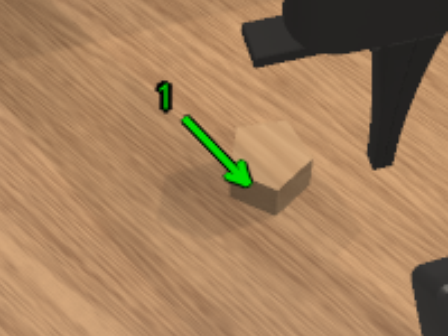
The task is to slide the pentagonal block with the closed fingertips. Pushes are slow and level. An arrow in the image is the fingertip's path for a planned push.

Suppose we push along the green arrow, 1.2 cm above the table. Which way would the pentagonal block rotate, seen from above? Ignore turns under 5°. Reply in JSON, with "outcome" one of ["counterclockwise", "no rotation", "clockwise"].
{"outcome": "counterclockwise"}
